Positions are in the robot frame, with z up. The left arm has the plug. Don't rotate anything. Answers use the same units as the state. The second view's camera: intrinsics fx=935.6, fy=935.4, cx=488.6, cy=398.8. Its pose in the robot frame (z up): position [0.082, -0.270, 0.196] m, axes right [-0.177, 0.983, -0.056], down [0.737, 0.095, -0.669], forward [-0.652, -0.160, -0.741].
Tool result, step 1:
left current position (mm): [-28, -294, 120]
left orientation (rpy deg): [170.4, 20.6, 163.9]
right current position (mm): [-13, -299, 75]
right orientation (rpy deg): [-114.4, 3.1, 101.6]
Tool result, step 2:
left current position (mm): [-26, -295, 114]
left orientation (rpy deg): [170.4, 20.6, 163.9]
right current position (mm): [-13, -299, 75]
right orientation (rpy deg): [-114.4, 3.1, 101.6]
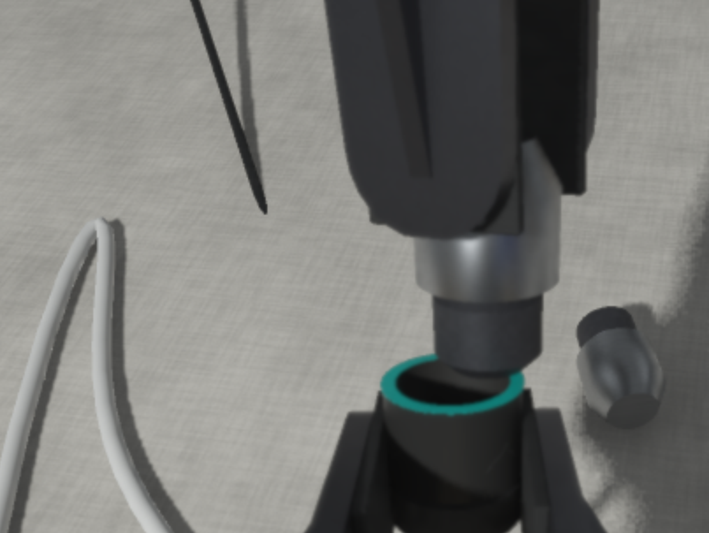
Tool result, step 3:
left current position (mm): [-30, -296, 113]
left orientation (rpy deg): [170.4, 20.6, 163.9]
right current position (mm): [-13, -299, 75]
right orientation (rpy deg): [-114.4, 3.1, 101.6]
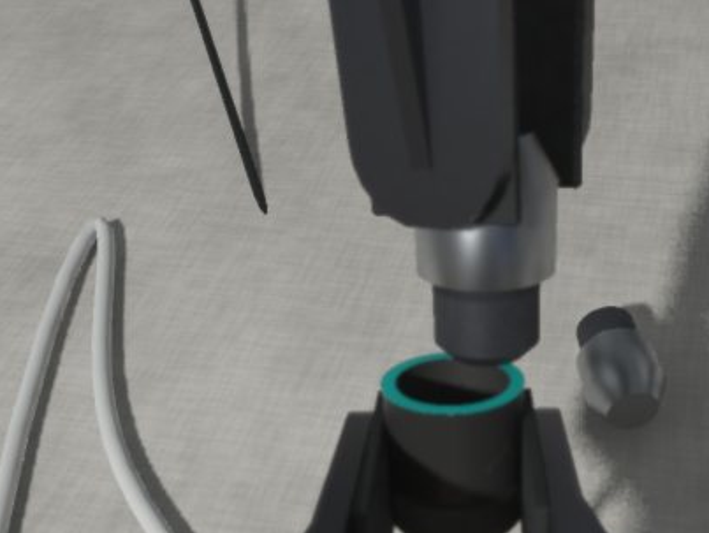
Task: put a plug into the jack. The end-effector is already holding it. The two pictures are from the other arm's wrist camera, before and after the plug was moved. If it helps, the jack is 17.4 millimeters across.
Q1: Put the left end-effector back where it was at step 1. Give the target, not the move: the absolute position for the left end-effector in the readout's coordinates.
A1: [-28, -294, 120]
